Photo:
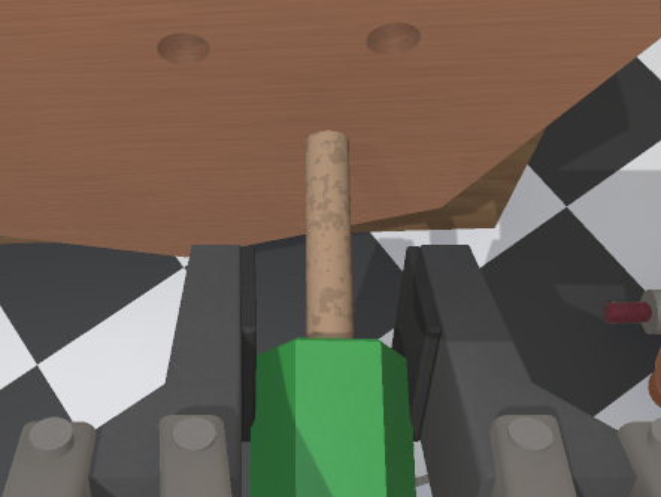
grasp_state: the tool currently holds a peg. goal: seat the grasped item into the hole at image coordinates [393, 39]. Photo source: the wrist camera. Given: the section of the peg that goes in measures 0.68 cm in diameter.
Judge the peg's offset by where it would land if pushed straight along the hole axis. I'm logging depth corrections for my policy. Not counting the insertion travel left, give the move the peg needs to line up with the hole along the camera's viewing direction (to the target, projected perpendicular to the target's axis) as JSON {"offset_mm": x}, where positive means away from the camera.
{"offset_mm": -13}

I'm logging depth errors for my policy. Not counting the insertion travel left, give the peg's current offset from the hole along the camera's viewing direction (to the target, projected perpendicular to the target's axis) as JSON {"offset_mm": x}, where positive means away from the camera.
{"offset_mm": 13}

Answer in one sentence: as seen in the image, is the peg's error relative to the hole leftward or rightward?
Its error is leftward.

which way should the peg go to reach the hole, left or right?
right

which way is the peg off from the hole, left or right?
left
